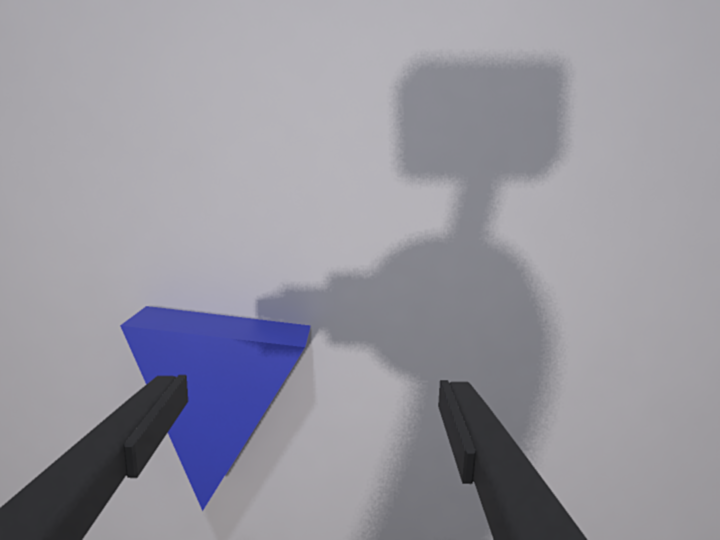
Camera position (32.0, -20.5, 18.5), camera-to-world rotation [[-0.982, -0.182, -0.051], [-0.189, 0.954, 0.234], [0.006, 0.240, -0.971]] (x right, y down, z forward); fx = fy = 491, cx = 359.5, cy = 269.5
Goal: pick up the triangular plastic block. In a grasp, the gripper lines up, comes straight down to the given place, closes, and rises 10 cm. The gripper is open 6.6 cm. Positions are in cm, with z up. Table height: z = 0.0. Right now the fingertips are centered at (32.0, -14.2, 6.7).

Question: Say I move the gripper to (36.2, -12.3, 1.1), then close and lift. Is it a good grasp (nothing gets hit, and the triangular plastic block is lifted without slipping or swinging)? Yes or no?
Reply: No

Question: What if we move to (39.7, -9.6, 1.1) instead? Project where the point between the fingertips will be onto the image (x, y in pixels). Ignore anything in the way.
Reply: (109, 394)

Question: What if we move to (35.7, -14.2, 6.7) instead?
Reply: (169, 365)

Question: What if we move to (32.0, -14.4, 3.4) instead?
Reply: (323, 337)

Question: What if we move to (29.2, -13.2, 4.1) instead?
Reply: (401, 393)
